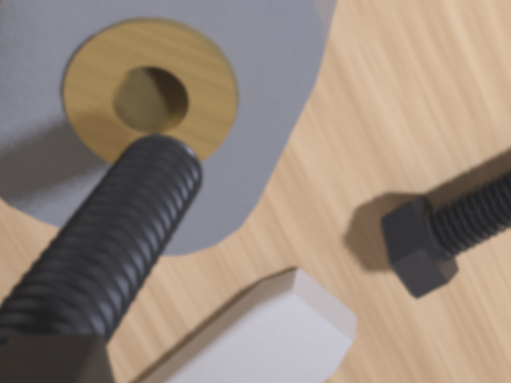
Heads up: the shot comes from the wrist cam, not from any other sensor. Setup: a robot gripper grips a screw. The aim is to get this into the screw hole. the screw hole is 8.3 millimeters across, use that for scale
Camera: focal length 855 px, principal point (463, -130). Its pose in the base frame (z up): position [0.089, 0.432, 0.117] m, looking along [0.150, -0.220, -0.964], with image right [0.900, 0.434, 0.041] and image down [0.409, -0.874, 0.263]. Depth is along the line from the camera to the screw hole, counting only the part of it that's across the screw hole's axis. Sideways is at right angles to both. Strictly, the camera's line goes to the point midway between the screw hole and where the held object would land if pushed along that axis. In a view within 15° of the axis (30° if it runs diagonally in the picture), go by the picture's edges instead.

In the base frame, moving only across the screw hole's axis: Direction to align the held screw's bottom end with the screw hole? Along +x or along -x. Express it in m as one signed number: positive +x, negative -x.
-0.005
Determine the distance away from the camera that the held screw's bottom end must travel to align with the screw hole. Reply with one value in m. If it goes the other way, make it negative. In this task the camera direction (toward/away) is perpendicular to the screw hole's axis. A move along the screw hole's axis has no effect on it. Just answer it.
0.004
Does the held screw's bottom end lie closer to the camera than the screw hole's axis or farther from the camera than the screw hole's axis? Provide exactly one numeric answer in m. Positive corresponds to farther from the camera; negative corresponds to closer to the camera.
-0.004
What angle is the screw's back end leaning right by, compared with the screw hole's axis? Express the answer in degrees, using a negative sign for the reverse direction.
-6
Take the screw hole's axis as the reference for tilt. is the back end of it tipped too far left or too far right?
left
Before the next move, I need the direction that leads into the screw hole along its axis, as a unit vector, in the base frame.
[0.00, 0.00, -1.00]
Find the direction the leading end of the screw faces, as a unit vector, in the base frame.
[0.11, 0.03, -0.99]
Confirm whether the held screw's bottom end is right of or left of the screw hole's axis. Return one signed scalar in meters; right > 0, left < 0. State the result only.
0.004
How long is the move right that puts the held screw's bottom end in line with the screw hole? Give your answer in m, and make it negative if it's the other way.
-0.004
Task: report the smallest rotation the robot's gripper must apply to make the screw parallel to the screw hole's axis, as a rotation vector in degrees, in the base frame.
[-2, 6, 0]
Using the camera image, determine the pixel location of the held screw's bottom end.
(162, 170)
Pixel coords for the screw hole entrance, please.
(150, 100)
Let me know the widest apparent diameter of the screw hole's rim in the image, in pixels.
78
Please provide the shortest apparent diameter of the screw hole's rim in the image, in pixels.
67
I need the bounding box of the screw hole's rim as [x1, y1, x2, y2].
[111, 65, 189, 134]
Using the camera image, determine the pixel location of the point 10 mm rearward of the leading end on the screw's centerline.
(111, 243)
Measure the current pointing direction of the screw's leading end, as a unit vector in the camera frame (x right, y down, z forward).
[0.07, -0.25, 0.97]
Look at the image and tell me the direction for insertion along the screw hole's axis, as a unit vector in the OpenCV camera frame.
[-0.04, -0.26, 0.96]
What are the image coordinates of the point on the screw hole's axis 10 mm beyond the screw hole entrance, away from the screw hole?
(118, 154)
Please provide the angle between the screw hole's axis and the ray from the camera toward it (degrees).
34
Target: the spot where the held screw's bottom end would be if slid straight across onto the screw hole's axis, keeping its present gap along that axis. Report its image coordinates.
(99, 185)
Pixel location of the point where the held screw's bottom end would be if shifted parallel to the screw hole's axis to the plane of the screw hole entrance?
(204, 86)
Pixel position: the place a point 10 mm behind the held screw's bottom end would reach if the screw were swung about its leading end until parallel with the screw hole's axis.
(125, 245)
